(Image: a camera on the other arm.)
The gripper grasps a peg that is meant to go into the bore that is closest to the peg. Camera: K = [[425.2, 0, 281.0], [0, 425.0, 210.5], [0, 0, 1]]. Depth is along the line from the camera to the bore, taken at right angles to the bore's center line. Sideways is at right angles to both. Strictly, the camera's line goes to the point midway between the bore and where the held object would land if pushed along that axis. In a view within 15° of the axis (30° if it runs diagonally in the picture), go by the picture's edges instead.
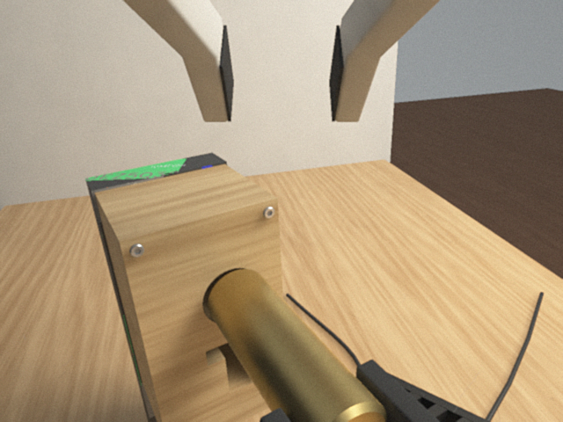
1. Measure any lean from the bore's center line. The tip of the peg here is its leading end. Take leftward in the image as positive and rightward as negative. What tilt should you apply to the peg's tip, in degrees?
1.6°

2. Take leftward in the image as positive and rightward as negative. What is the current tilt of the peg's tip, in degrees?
-1.6°

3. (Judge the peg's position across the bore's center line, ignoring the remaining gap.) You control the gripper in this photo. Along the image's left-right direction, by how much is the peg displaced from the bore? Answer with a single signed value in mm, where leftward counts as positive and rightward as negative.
-2 mm
